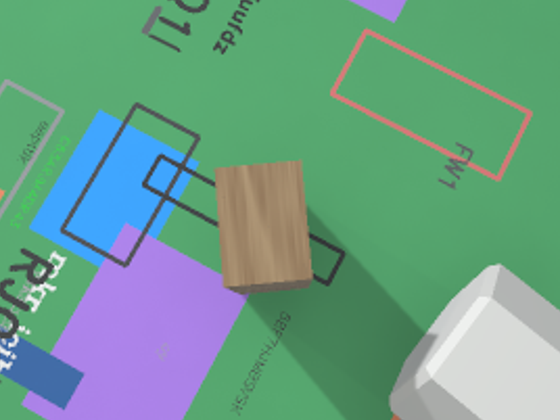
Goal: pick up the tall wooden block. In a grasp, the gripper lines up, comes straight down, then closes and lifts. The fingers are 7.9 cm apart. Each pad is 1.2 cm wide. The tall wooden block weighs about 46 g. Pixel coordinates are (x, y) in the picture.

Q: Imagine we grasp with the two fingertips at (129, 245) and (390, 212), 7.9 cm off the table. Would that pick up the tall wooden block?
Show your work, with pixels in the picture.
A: Way in: clear.
The fingers overlap it by 0.4 cm from their tips.
Width at the pads: 2.6 cm
Once gripped, the pads press on it head-on.
Weight: about 46 g
Center of mass: (267, 235), 0.1 cm horizontally from the middle of where it's gripped
The pads can hold that.
Answer: Yes
